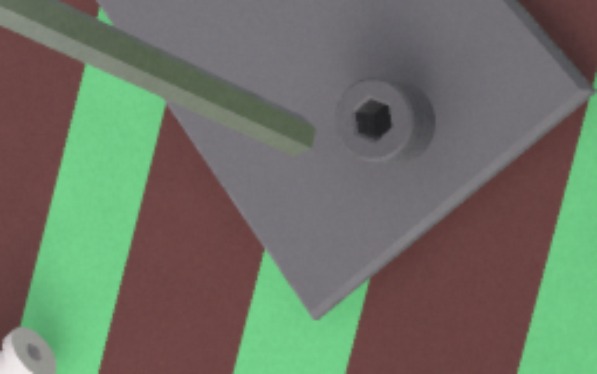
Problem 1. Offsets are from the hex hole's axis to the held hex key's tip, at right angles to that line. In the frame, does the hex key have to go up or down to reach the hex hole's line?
It has to go up in the frame.

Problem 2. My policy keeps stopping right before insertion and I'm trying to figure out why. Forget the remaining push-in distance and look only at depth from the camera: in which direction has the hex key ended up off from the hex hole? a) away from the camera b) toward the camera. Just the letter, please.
b

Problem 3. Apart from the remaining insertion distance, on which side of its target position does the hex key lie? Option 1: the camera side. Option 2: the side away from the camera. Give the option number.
1

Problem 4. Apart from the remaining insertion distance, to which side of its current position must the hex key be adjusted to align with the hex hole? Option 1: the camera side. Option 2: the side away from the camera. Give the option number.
2

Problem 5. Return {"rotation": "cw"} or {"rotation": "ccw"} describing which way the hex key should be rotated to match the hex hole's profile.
{"rotation": "ccw"}

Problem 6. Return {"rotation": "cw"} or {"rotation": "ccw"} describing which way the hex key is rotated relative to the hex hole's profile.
{"rotation": "cw"}

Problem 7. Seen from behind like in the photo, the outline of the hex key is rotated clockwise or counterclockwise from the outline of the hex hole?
clockwise

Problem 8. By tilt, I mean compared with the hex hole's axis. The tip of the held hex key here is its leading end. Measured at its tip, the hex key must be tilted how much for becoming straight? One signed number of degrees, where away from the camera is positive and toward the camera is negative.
+7°

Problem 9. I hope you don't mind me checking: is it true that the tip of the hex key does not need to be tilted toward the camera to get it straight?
Yes

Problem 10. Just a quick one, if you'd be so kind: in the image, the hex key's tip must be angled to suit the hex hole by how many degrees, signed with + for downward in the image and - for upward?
-11°

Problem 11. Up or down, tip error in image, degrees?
Down 11°

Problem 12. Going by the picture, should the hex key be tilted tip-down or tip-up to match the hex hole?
tip-up
